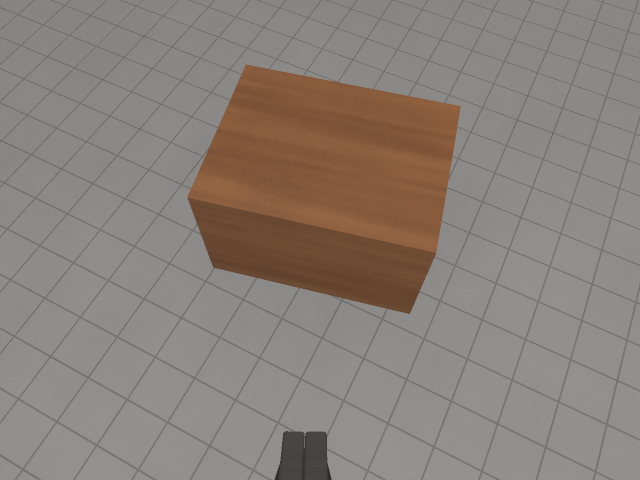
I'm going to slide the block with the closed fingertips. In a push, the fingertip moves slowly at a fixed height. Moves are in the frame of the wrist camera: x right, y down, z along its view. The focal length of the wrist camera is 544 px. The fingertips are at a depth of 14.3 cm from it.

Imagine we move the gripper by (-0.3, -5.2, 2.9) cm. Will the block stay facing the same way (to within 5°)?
No
